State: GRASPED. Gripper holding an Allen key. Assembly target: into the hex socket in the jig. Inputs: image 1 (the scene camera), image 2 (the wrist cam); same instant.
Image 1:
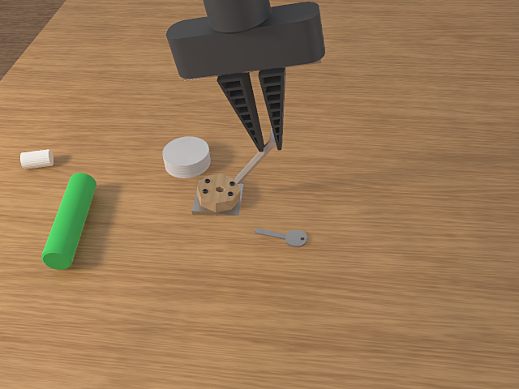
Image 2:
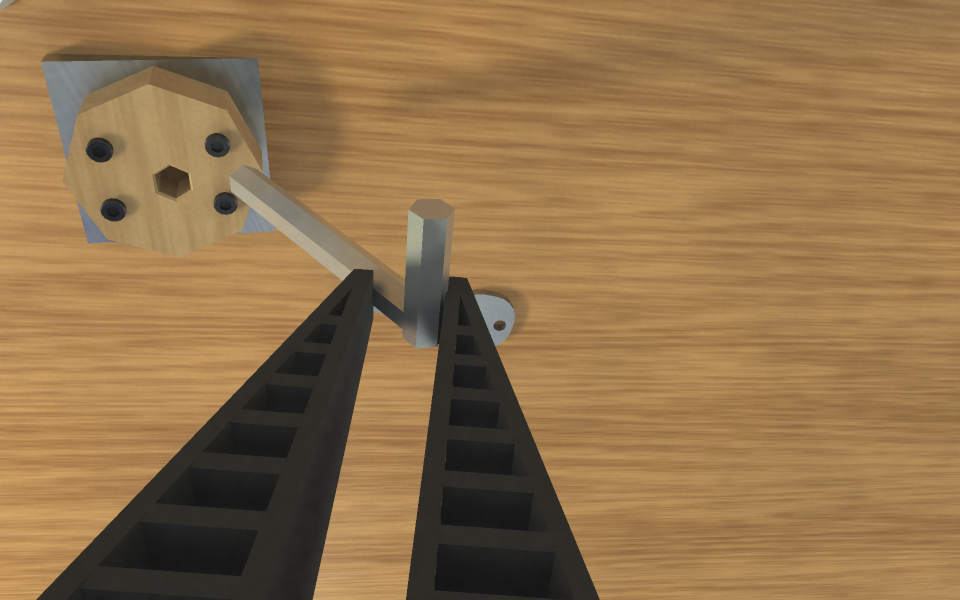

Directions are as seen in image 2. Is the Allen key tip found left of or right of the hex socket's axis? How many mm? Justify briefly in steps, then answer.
Leading end at (242, 179), hex socket at (173, 183)
Gap along the axis ≈ 9.2 mm
Pushed straight in, it lands at (242, 162)
Its miss has a component of 67.8 px right
Scale that way ≈ 4.36 px/mm
Offset = 67.8 / 4.36 = 15.6 mm
So: right, 15.6 mm
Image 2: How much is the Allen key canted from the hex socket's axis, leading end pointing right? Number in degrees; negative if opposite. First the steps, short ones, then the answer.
Leading end at (242, 179)
50 mm back along its center line: (369, 277)
If it were straight, that would be at (242, 296)
The difference has a component of 127.3 px right
At about 5.29 px/mm, that's 127.3 / 5.29 = 24.1 mm
Its back end leans asin(24.1 / 50) = 29° that way, so its leading end points left
So: -29
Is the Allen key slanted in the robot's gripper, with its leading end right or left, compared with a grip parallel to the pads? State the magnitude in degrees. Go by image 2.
left, 45 deg
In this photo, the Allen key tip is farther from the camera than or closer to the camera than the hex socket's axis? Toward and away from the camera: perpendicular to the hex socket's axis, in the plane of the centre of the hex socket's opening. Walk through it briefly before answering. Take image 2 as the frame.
Image 2: leading end at (242, 179), hex socket at (173, 183)
Image 1: leading end at (236, 181), hex socket at (219, 189)
Let g be the gap along the axis, d the offset away from image 2's camera, and s the offset to the right in image 2
s ≈ 15.5 mm
In image 2 it looks -4.0 mm out along the axis: 0.44 g + 0.89 d - 0.08 s = -4.0
In image 1 it looks 8.6 mm out along the axis: 0.73 g - 0.65 d - 0.21 s = 8.6
Solving: g = 9.4 mm, d = -7.7 mm
So: closer
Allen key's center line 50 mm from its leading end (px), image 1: (263, 152)
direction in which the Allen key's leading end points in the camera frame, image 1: [-0.53, 0.55, 0.64]
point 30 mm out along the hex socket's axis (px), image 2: (162, 244)
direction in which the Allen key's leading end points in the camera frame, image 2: [-0.68, -0.48, 0.56]
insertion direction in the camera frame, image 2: [-0.24, -0.56, 0.80]
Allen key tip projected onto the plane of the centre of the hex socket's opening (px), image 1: (236, 188)
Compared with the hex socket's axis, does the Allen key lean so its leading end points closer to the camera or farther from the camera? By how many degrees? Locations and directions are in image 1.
farther, 5 deg
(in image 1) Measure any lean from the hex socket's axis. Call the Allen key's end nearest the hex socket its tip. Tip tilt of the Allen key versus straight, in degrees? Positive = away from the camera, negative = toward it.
+5°
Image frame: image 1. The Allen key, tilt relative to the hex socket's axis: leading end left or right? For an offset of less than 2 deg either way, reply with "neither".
left
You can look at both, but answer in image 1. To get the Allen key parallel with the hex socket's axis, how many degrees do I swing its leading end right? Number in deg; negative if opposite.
+29
